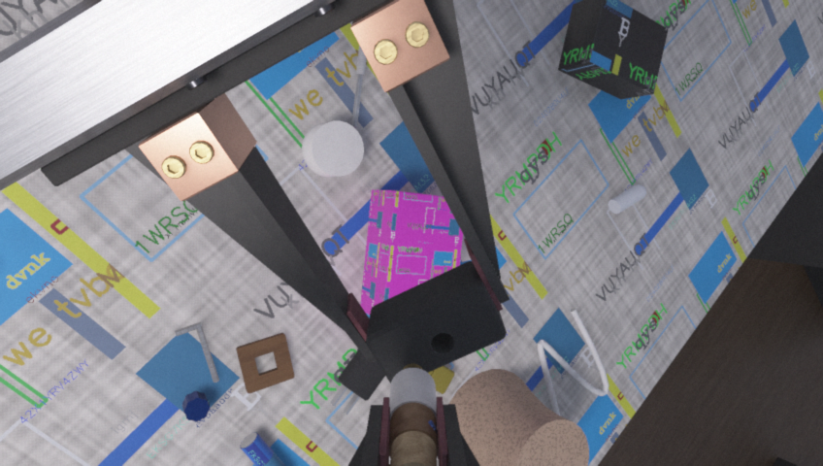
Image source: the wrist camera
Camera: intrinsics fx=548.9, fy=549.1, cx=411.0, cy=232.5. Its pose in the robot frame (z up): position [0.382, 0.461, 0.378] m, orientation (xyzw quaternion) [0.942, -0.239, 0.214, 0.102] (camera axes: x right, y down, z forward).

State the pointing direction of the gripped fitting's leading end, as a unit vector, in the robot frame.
[0.47, -0.06, -0.88]

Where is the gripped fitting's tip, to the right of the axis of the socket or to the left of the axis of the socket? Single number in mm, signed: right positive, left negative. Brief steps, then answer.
Leading end at (412, 373), socket at (442, 343)
Gap along the axis ≈ 2.9 mm
Pushed straight in, it lands at (412, 367)
Its miss has a component of 31.5 px left
Scale that way ≈ 3.37 px/mm
Offset = 31.5 / 3.37 = 9.3 mm
Answer: -9.3

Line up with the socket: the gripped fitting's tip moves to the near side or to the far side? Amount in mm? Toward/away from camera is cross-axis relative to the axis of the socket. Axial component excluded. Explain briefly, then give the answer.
Leading end at (412, 373), socket at (442, 343)
Gap along the axis ≈ 2.9 mm
Pushed straight in, it lands at (412, 367)
Its miss has a component of 22.3 px to the far side
Scale that way ≈ 2.95 px/mm
Offset = 22.3 / 2.95 = 7.6 mm
Answer: Near side, 7.6 mm

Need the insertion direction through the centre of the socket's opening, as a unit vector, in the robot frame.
[0.49, 0.00, -0.87]

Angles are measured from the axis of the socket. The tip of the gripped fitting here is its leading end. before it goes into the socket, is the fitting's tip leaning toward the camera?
no

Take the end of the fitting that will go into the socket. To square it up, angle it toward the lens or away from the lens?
Toward the lens

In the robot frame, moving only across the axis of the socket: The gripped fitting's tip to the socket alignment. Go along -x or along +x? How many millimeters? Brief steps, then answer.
Move right ≈ 9.3 mm, along [0.81, -0.35, 0.46]
Move to the far side ≈ -7.5 mm, along [-0.31, -0.94, -0.17]
x: 9.3 × 0.81 + -7.5 × -0.31 = 9.9 mm
Answer: +x, 9.9 mm
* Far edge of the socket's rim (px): (443, 354)
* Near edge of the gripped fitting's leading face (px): (412, 363)
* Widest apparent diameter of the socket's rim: 24 px
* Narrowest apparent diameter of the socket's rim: 21 px
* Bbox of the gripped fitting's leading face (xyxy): [401, 363, 423, 382]
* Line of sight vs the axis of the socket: 30°
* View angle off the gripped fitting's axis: 29°
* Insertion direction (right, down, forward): [0.00, -0.32, 0.95]
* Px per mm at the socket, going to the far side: 3.0
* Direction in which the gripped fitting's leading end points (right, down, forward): [0.00, -0.26, 0.97]
